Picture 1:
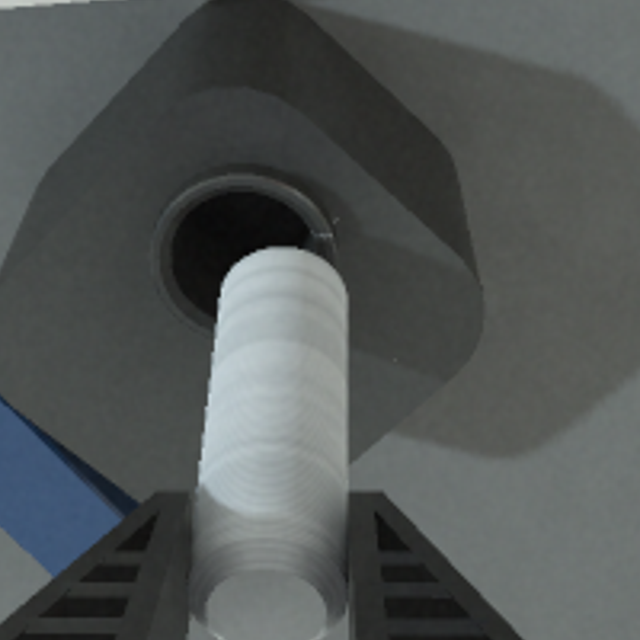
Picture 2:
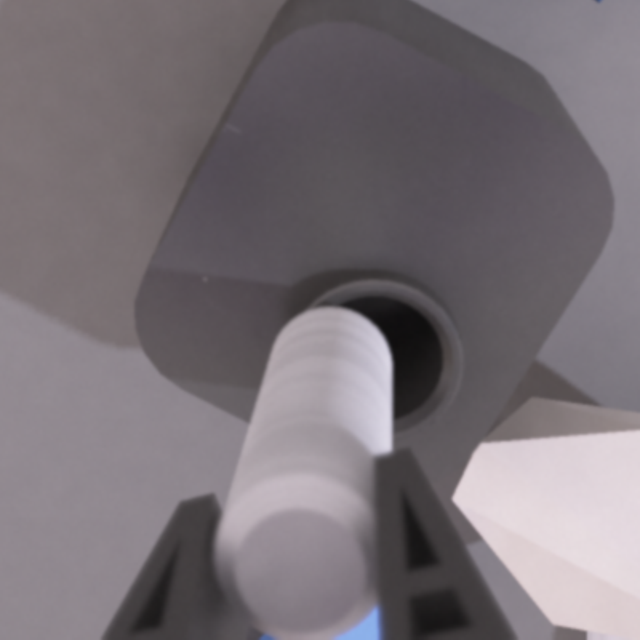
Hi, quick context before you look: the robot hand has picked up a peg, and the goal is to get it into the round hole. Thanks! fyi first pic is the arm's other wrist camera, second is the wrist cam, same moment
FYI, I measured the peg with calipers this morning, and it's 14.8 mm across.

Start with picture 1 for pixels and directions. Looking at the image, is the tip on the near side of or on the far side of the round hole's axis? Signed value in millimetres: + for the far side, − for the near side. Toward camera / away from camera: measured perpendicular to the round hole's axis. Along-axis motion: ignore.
2
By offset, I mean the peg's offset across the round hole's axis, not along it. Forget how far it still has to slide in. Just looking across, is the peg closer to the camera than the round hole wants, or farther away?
farther away
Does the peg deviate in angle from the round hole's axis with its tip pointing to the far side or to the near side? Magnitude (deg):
near side, 7°
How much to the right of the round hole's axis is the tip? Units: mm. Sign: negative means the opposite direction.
5
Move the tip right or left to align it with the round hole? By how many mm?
left, 5 mm
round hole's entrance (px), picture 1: [243, 263]
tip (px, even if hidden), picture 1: [284, 291]
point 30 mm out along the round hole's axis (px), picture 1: [228, 394]
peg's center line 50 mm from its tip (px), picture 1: [266, 603]
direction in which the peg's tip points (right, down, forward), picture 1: [0.04, -0.61, 0.79]
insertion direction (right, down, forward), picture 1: [0.03, -0.51, 0.86]
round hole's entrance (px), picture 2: [374, 364]
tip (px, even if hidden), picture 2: [331, 360]
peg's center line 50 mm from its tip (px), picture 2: [301, 564]
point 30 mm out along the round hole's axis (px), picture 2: [377, 500]
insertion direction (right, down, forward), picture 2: [0.04, -0.22, 0.98]
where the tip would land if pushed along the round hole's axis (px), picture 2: [332, 353]
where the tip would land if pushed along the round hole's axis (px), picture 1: [284, 284]
